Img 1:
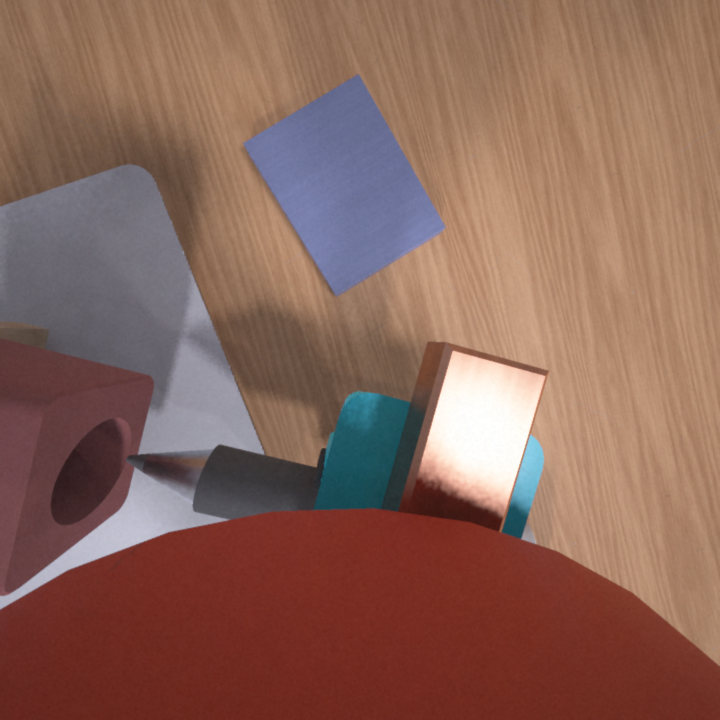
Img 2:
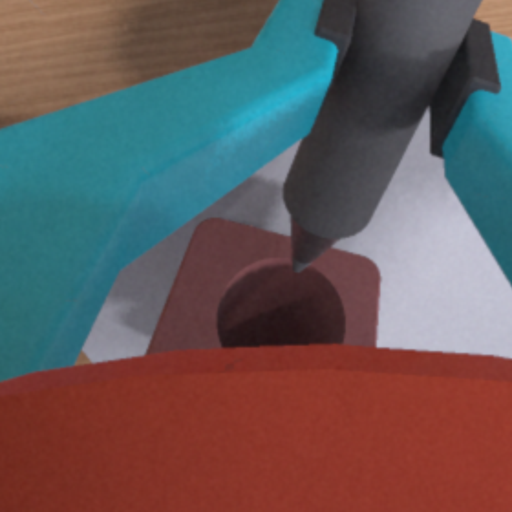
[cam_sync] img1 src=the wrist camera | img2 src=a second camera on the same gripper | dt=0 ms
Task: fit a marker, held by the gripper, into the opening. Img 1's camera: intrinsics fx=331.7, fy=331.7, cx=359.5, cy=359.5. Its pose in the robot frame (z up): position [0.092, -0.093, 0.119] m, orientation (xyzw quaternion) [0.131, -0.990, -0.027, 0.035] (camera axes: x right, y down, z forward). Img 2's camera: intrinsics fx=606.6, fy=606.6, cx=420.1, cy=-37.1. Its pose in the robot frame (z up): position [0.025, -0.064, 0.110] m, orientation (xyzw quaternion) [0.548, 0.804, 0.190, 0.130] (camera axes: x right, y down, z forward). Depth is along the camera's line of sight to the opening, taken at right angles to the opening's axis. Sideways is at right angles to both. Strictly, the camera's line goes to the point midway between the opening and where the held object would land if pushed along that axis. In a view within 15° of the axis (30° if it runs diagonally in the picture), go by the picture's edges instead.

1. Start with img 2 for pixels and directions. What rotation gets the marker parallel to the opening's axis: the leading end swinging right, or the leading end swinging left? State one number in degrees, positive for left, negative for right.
0
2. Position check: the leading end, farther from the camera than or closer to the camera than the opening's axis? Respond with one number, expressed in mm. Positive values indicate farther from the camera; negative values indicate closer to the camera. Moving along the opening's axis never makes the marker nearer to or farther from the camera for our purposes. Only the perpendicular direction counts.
9.2
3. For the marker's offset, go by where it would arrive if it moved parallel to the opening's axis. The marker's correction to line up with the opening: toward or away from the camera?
Toward
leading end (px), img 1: (128,458)
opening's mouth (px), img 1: (96,468)
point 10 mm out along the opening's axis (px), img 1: (137,478)
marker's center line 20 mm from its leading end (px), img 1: (200,475)
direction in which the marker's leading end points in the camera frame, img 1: [-0.96, -0.26, -0.08]
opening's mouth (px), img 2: (283,317)
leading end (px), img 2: (296,268)
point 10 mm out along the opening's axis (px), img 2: (297,285)
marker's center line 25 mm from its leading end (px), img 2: (333,187)
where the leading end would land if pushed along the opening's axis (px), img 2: (294,274)
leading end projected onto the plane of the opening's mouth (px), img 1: (121,456)
